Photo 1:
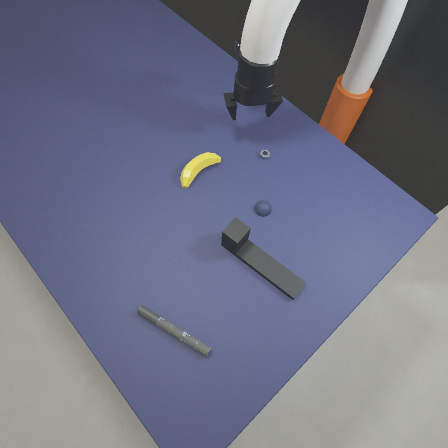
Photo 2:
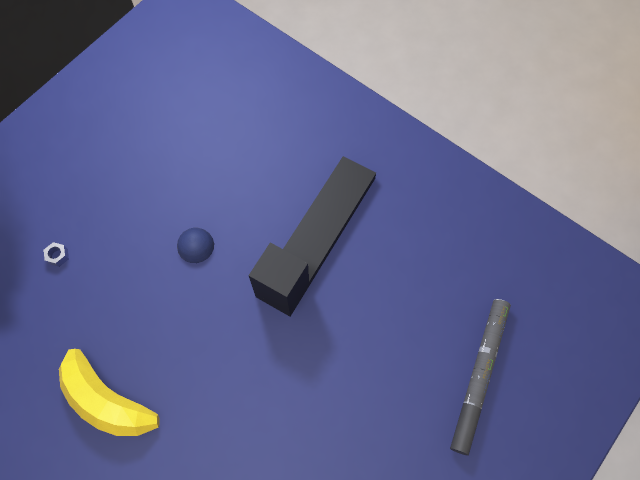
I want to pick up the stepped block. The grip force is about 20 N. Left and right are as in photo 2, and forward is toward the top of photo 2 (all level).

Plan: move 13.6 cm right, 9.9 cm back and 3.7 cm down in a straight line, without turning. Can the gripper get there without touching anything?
Yes
